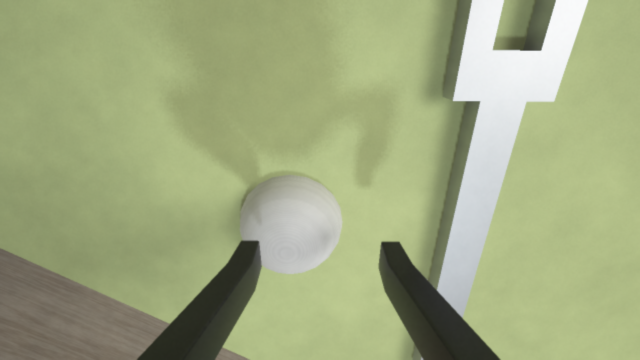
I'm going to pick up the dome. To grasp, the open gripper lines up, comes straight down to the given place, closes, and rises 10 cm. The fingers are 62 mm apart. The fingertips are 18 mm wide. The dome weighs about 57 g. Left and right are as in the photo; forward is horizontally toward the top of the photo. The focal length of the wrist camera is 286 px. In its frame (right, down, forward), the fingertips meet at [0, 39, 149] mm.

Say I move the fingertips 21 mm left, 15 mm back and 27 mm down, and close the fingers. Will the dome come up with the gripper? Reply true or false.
false
